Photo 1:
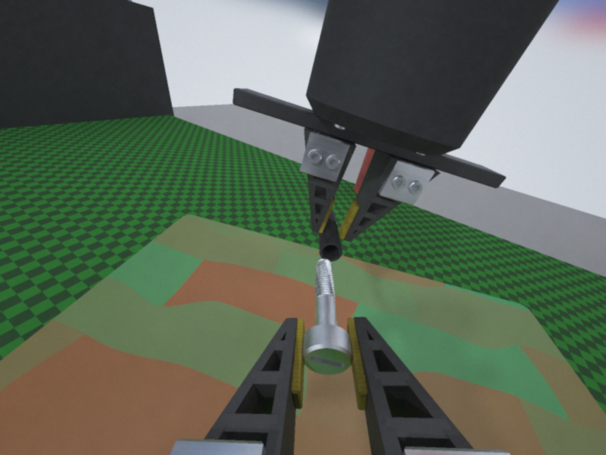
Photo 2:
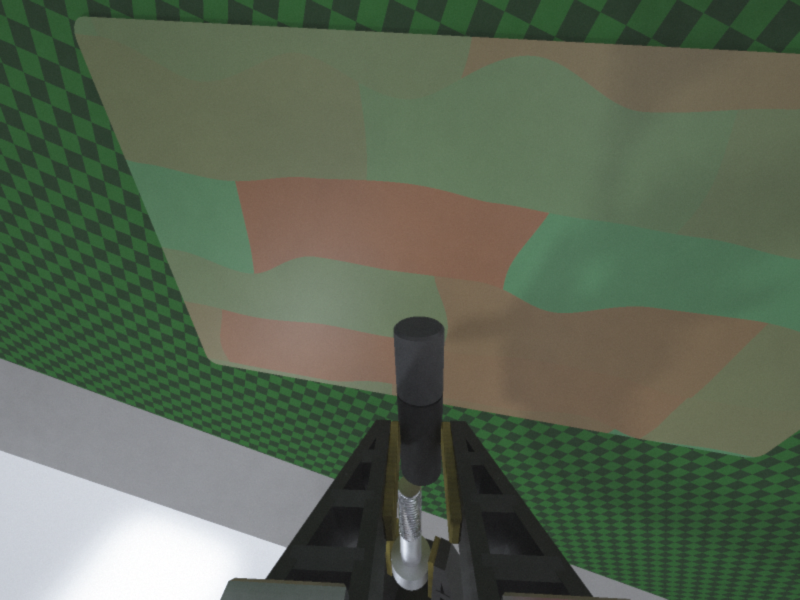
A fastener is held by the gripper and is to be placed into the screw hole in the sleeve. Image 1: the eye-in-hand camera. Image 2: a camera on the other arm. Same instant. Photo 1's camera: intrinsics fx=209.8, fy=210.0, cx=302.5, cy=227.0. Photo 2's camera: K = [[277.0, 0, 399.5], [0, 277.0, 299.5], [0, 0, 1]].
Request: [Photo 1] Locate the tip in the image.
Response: [324, 265]

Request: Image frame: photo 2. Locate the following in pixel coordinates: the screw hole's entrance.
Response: [421, 466]

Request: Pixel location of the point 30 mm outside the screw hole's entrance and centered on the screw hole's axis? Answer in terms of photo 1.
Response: [335, 293]

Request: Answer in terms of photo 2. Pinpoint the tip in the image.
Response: [409, 485]

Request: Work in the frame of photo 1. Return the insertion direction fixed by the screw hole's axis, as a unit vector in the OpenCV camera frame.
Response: [0.05, -0.46, 0.89]

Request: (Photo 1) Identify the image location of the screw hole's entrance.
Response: [330, 252]

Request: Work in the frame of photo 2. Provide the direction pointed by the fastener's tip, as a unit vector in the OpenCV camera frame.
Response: [-0.03, -0.92, -0.38]

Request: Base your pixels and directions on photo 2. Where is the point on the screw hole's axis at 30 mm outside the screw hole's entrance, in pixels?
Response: [422, 527]

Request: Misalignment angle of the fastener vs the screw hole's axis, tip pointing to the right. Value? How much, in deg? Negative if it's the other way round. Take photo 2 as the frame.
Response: 1

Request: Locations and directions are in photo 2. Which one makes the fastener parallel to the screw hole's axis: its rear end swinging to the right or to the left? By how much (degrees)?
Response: 1° right

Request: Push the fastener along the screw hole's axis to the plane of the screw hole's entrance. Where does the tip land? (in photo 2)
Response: [408, 461]

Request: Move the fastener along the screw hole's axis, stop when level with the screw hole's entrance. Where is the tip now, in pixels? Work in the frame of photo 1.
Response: [323, 252]

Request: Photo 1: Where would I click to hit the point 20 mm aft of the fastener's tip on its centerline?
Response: [325, 295]

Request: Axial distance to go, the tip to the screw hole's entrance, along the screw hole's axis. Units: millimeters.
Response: 10.9 mm

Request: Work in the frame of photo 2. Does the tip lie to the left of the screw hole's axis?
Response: Yes

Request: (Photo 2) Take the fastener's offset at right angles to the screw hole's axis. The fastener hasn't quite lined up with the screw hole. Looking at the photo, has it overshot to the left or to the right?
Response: It has overshot to the left.

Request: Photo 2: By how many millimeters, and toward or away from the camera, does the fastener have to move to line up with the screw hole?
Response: 1.5 mm toward the camera.

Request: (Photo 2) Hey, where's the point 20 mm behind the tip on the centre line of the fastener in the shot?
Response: [410, 523]
